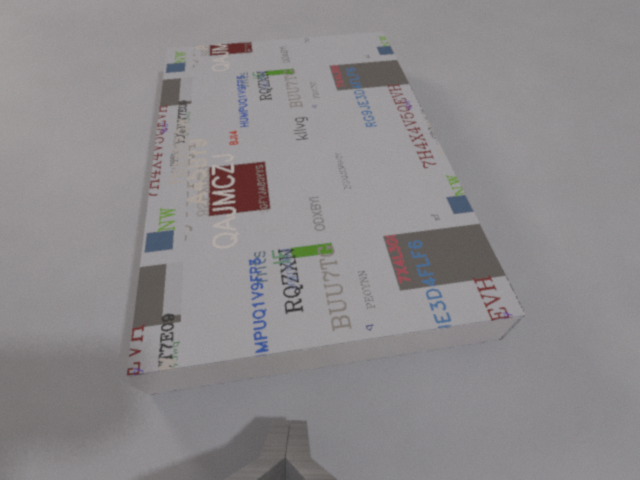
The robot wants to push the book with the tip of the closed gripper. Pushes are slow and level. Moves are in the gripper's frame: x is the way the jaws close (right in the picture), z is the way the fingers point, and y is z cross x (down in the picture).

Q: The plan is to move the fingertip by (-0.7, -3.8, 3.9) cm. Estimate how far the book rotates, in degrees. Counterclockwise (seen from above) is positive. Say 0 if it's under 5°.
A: 0

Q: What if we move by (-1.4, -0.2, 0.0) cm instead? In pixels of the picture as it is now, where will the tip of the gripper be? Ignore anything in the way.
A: (249, 437)

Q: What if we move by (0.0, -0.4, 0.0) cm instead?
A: (290, 431)

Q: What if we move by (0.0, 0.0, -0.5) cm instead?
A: (288, 452)
